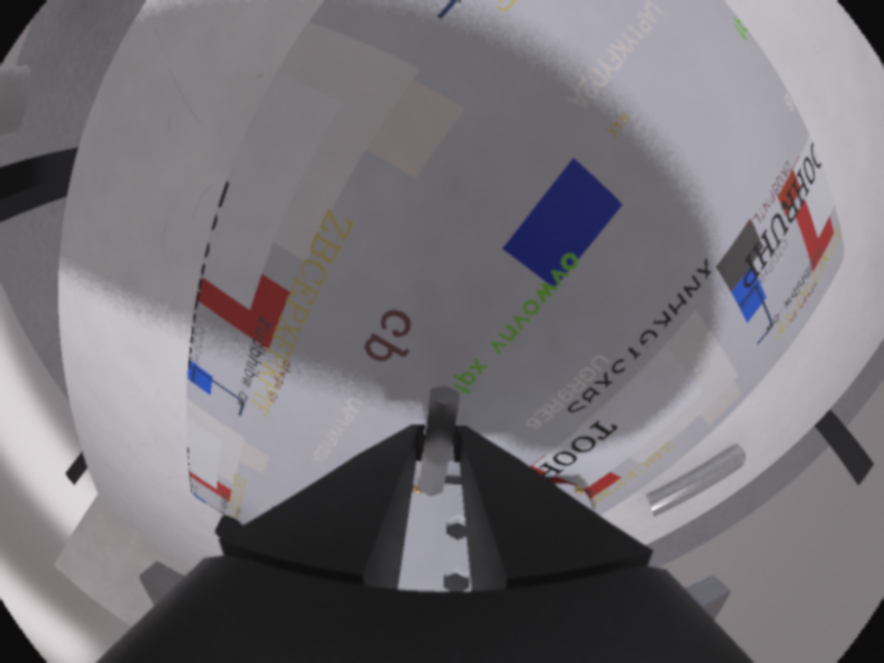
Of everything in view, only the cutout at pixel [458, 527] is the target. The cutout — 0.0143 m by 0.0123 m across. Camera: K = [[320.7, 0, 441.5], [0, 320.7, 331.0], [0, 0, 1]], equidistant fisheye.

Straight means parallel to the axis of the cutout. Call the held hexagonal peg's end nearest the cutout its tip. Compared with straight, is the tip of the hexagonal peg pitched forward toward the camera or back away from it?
The tip is pitched forward toward the camera.

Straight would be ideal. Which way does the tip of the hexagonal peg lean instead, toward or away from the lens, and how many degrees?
Toward the lens, 6°

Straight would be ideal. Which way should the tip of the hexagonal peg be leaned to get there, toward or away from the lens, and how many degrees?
Away from the lens, 6°

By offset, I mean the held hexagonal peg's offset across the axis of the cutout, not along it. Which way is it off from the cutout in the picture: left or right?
Left

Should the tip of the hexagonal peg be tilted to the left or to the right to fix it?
The tip should be tilted to the right.

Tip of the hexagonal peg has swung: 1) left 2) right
1

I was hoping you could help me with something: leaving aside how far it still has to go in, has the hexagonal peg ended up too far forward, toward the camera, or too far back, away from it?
back

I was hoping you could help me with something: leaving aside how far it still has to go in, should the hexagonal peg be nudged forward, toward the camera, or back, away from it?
forward
